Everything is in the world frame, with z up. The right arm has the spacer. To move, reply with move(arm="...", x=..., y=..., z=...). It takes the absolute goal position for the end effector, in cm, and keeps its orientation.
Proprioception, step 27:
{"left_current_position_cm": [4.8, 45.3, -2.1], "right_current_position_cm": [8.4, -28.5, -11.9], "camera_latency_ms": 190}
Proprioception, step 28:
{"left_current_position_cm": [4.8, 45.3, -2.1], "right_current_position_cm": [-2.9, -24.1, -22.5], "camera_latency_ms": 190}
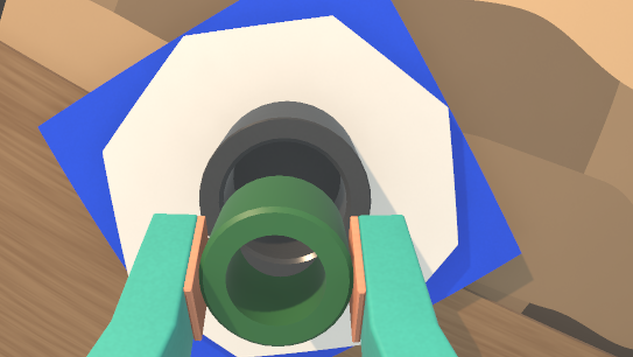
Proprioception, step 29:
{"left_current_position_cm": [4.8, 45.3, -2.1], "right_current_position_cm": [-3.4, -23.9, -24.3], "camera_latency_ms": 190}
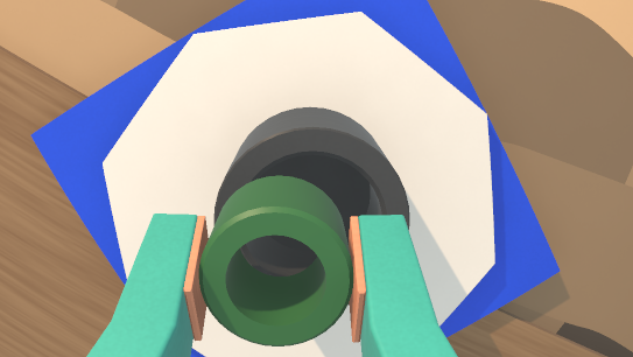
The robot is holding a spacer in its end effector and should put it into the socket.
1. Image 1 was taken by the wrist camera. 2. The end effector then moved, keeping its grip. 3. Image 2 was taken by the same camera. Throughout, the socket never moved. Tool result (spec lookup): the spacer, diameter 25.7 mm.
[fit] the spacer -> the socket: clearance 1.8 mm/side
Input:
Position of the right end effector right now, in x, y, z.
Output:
[-3.4, -23.9, -24.3]
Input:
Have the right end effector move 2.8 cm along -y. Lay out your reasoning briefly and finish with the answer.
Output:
Now at [-3.4, -23.9, -24.3]
Move by [0.0, -2.8, 0.0]
x: -3.4 + 0.0 = -3.4
y: -23.9 - 2.8 = -26.7
z: -24.3 + 0.0 = -24.3
Answer: move(arm="right", x=-3.4, y=-26.7, z=-24.3)
